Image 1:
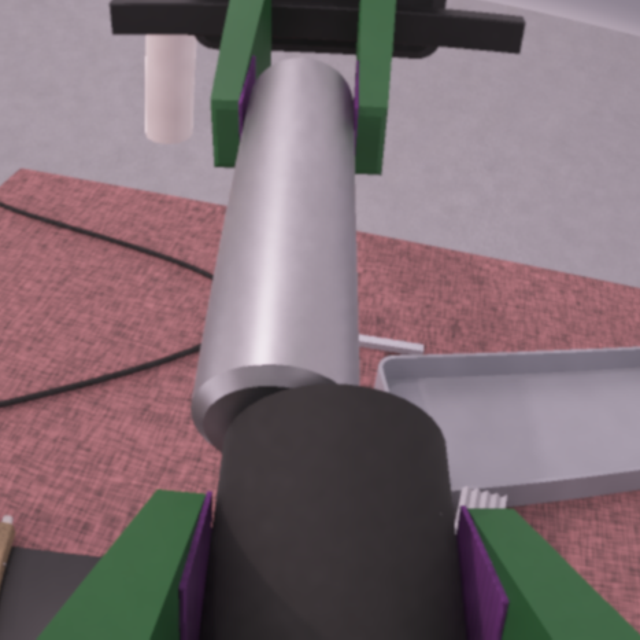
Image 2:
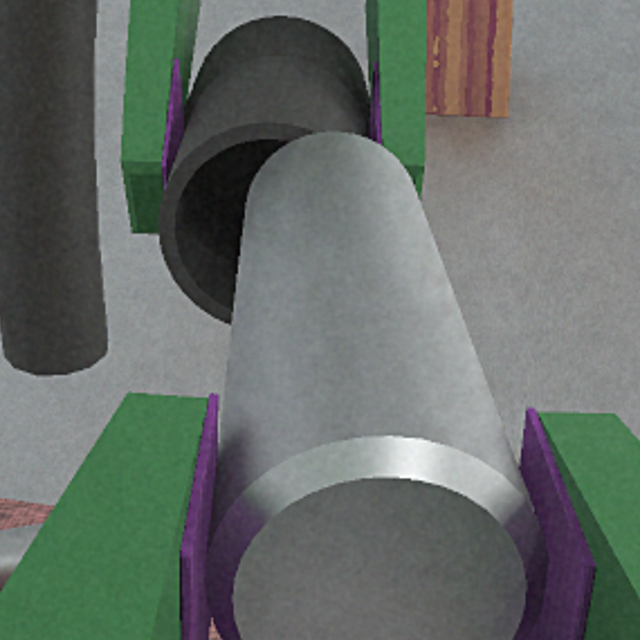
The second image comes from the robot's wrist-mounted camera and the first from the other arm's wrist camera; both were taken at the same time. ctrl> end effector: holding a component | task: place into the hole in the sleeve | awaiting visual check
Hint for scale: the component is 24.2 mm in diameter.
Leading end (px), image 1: (274, 431)
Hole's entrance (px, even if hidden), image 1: (334, 458)
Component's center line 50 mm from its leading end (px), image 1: (291, 211)
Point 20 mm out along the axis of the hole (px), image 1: (336, 358)
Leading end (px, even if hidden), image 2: (332, 212)
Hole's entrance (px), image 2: (269, 230)
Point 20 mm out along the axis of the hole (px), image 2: (265, 286)
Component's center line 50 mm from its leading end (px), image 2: (349, 355)
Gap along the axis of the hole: 2 mm
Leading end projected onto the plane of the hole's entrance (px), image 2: (331, 208)
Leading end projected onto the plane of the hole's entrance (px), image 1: (273, 439)

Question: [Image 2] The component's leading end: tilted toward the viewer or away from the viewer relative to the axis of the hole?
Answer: Away

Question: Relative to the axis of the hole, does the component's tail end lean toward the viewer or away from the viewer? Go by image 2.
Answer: Toward

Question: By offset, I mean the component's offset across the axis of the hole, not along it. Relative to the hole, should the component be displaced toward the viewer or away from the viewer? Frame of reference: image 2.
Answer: Away from the viewer

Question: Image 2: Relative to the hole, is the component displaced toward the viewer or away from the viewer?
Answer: Toward the viewer

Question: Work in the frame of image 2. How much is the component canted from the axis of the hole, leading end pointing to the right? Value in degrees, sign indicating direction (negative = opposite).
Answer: -1

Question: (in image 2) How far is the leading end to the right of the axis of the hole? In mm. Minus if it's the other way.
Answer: 9

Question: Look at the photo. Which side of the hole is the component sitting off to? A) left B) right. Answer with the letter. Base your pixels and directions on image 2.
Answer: B
